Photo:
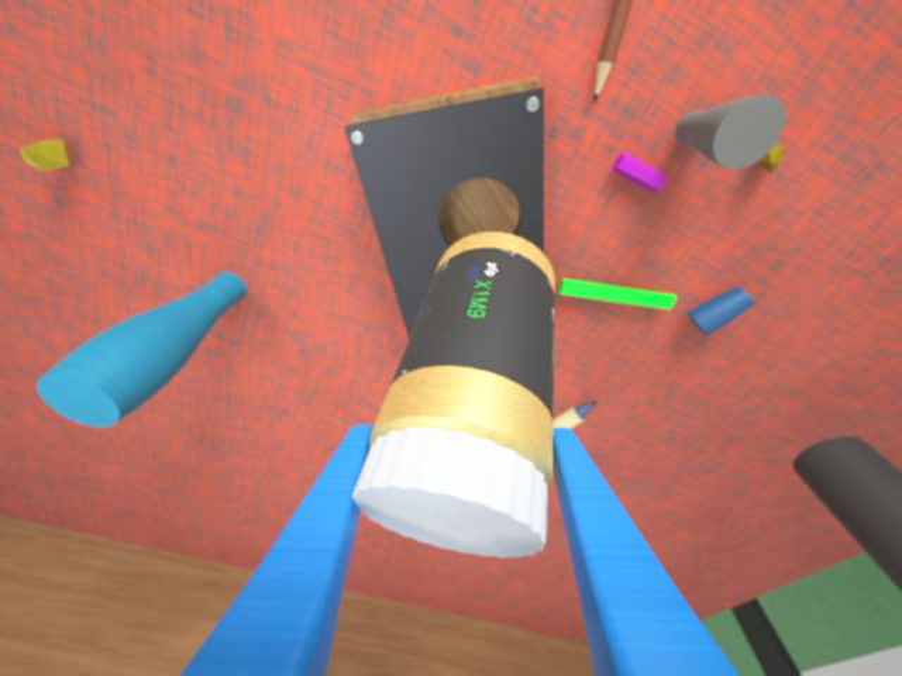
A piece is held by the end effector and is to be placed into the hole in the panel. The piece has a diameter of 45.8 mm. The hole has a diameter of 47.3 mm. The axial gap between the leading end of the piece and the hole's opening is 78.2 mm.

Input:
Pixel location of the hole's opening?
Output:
(479, 221)
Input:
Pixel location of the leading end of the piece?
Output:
(494, 281)
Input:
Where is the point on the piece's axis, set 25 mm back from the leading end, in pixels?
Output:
(485, 325)
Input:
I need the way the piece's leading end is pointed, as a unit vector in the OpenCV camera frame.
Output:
[0.21, -0.72, 0.66]
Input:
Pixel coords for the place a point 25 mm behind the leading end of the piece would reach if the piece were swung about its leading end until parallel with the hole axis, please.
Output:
(499, 318)
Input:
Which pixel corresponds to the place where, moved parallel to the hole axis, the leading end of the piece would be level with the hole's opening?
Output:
(484, 213)
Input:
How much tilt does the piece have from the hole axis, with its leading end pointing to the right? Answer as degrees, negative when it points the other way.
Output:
12
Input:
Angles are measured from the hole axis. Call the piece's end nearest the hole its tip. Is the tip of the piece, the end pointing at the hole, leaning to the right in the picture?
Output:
Yes
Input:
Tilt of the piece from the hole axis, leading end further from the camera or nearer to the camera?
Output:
Nearer
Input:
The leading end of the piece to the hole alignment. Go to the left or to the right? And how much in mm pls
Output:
Left, 3.6 mm
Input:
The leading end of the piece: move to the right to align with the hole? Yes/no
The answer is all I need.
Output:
No
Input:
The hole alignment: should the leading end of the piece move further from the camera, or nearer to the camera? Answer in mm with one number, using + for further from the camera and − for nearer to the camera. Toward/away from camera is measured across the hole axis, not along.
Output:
4.0
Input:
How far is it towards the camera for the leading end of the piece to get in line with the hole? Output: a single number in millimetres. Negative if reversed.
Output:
-4.0
